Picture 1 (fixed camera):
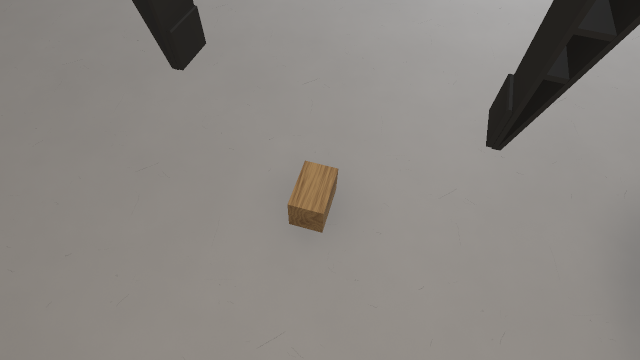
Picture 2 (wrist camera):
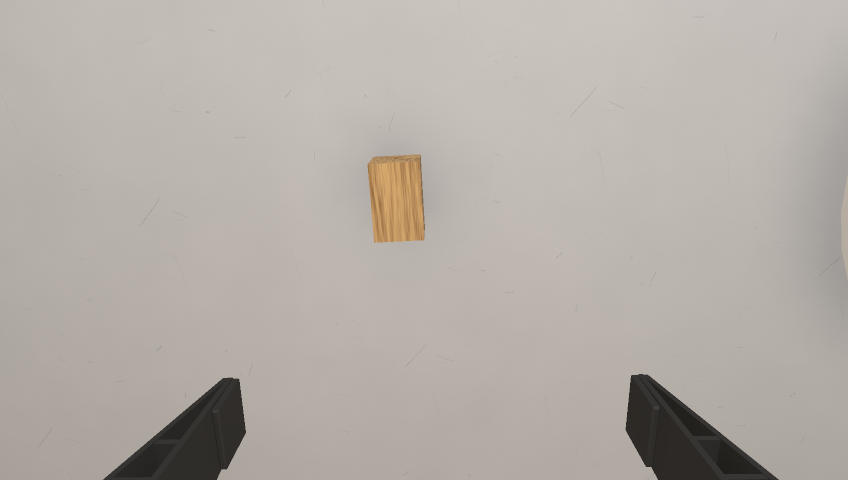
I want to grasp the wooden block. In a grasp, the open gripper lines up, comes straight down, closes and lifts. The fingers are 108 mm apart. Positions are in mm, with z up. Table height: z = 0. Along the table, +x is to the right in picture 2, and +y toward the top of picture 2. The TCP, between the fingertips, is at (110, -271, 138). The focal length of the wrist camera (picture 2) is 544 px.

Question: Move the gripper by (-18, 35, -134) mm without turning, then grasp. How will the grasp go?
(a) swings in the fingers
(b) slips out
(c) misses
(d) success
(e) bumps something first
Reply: d
